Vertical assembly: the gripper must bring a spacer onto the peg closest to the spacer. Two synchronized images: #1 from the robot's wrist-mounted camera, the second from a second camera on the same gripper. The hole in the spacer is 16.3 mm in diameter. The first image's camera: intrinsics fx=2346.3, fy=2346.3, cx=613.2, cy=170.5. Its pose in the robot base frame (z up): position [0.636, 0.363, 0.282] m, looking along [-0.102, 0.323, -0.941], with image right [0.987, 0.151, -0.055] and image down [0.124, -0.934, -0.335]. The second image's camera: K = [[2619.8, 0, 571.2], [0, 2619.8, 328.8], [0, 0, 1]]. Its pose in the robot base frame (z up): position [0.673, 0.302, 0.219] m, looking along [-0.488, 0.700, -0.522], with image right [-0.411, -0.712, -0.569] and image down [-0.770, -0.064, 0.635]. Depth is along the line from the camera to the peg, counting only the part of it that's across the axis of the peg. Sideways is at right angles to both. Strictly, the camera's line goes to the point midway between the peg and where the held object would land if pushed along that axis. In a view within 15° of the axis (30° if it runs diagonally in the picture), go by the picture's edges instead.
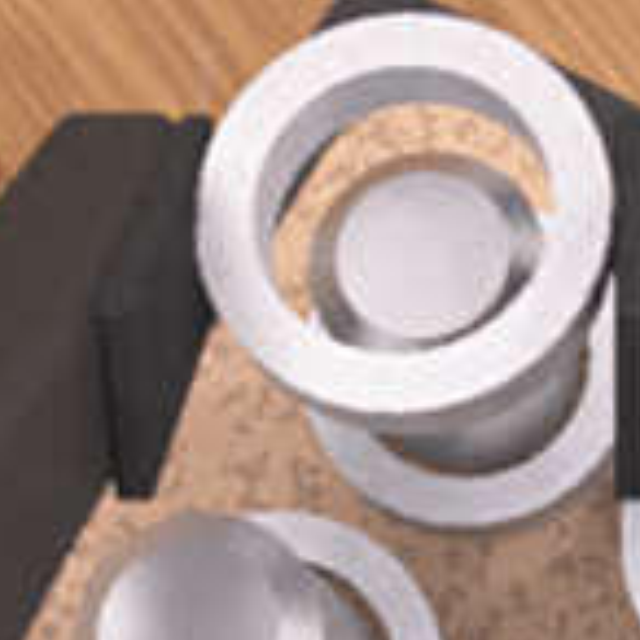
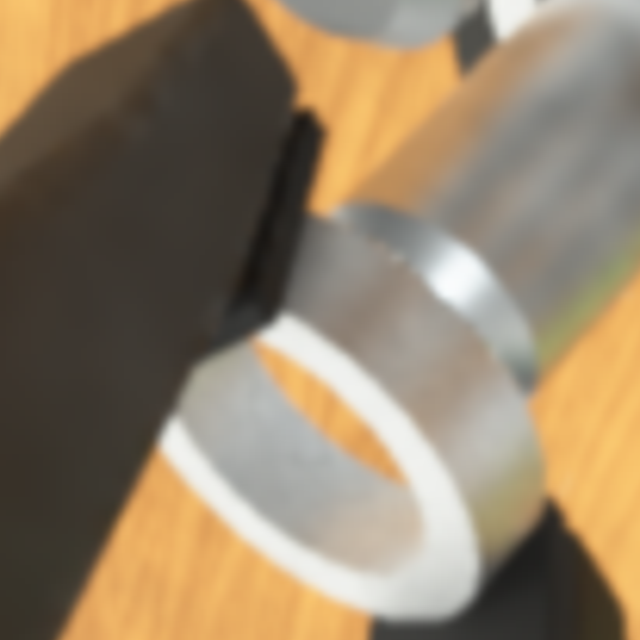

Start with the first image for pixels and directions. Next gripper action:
It's lined up and straight, so push it straight on.
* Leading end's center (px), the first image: (417,240)
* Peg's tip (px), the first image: (423,253)
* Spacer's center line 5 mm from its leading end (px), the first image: (405,212)
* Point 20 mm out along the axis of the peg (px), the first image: (369,130)
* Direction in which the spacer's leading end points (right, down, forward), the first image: [0.06, 0.33, 0.94]
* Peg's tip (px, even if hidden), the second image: (402,335)
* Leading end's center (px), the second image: (366,373)
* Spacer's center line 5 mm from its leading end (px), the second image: (304,439)
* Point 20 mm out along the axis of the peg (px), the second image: (143,609)
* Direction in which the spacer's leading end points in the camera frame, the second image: [0.56, -0.64, 0.53]
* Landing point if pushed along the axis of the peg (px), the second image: (404,333)
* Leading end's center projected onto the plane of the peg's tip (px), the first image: (424,257)
